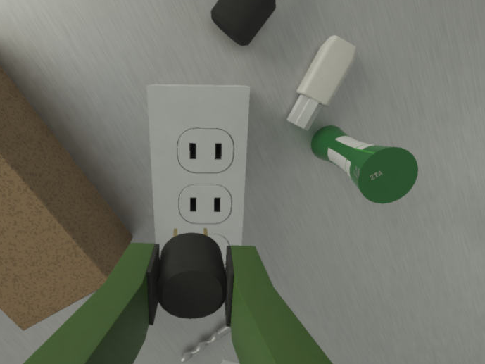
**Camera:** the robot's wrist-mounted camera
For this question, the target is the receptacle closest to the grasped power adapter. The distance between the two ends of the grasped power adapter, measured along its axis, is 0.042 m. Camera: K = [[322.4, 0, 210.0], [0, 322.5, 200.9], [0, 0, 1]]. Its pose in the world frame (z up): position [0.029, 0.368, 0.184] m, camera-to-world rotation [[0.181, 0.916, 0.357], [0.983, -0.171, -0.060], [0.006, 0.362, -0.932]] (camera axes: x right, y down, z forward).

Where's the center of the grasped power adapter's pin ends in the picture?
x=190, y=234
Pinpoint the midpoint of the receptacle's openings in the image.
x=205, y=204
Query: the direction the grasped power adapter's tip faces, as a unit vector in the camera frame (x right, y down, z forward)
[-0.07, -0.36, 0.93]
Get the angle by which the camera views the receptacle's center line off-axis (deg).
22°
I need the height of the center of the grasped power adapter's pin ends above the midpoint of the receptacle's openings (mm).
34 mm
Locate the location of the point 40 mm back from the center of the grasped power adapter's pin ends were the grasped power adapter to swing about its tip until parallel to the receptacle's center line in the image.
x=183, y=291
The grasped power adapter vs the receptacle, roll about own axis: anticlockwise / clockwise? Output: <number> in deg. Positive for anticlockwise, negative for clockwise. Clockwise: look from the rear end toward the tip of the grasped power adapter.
-1
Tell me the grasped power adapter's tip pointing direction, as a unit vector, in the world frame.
[-0.01, -0.07, -1.00]
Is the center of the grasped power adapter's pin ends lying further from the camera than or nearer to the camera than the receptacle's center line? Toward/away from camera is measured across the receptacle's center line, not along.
Further
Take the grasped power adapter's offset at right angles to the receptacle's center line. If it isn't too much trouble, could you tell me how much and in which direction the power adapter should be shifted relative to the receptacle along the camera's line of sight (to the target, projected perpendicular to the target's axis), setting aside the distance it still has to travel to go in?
1 mm toward the camera
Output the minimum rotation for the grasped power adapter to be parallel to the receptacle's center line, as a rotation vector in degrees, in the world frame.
[4, -1, 0]
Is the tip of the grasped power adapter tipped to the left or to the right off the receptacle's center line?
Left
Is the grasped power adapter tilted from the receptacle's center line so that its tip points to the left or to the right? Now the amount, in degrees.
Left, 4°
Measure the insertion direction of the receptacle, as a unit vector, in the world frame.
[0.00, 0.00, -1.00]
